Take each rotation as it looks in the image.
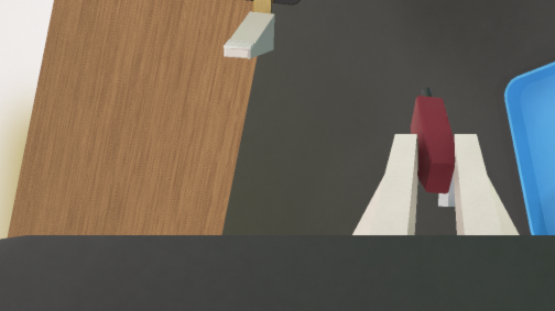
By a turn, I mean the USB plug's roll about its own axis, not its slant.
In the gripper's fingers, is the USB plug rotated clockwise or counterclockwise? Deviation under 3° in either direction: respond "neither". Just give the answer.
clockwise
